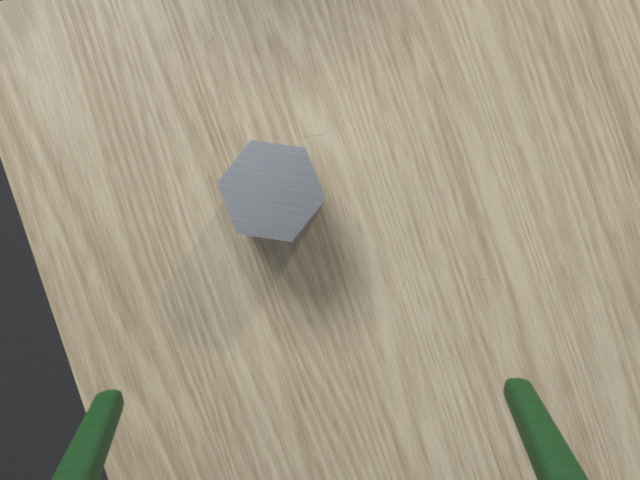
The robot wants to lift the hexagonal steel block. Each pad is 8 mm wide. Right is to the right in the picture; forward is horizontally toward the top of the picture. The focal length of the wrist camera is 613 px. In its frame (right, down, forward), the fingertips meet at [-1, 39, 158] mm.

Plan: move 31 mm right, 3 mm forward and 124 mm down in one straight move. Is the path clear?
No

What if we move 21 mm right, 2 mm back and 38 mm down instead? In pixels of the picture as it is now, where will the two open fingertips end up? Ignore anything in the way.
[224, 373] and [530, 364]

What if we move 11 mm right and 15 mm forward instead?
[164, 339] and [544, 328]

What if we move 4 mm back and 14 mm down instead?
[138, 398] and [488, 388]

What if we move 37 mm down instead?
[158, 368] and [467, 359]

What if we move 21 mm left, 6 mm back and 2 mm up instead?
[34, 426] and [423, 414]
